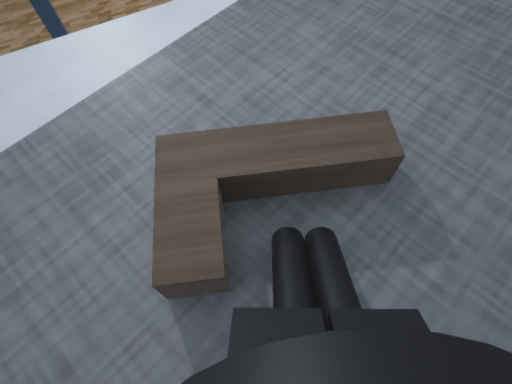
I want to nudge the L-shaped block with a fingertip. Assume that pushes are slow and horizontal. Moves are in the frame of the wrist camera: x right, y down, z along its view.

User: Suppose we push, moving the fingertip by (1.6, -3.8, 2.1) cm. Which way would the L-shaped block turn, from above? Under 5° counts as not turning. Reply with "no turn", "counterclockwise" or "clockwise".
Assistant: counterclockwise

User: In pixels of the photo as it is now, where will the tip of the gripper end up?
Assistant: (329, 153)

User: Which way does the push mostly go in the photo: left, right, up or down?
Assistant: up
